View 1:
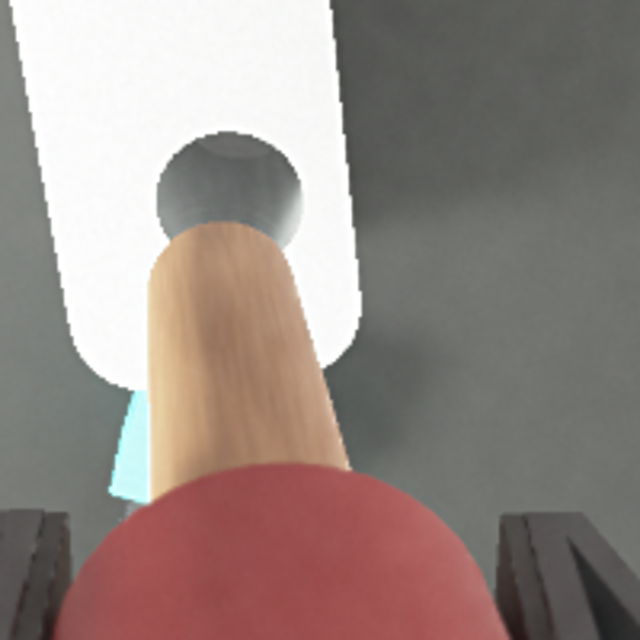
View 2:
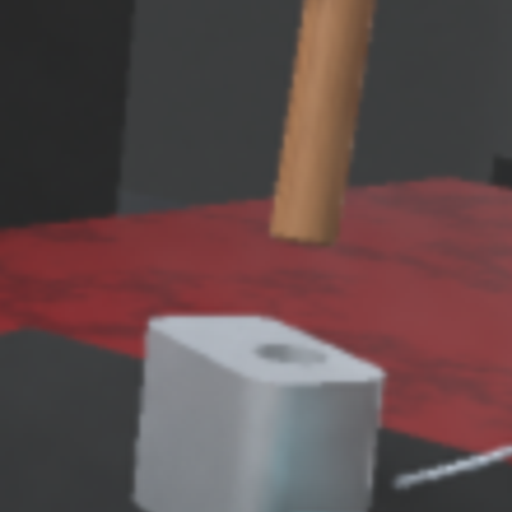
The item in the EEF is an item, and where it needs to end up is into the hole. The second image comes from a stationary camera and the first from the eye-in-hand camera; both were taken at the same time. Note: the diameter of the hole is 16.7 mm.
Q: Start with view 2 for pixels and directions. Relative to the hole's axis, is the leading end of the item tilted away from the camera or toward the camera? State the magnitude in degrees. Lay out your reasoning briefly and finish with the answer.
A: If it were straight, the item would be seen about 80° from end-on
It's seen about 86° from end-on
Its tail end leans 86 - 80 = 6° away from the camera, so its leading end points toward the camera
So: Toward, 6°

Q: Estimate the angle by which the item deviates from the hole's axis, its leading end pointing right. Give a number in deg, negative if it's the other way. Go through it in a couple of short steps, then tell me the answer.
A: Leading end at (303, 241)
30 mm back along its center line: (324, 100)
If it were straight, that would be at (318, 100)
The difference has a component of 6.9 px right
At about 4.79 px/mm, that's 6.9 / 4.79 = 1.4 mm
Its tail end leans asin(1.4 / 30) = 3° that way, so its leading end points left
So: -3
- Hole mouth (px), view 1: (229, 202)
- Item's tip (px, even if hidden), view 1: (221, 290)
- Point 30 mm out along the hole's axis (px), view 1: (218, 312)
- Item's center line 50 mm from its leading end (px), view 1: (257, 531)
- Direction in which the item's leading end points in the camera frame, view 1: [-0.09, -0.32, 0.94]
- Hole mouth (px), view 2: (291, 354)
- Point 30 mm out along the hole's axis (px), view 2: (305, 217)
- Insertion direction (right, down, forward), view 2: [-0.08, 0.97, 0.25]
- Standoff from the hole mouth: 24.8 mm
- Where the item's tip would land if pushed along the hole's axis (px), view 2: (291, 354)
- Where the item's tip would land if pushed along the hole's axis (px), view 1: (229, 201)

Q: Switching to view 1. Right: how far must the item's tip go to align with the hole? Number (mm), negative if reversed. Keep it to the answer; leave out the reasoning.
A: 0.0

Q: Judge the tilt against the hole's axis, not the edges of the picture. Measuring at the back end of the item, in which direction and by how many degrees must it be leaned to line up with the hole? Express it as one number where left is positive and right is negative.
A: +5°
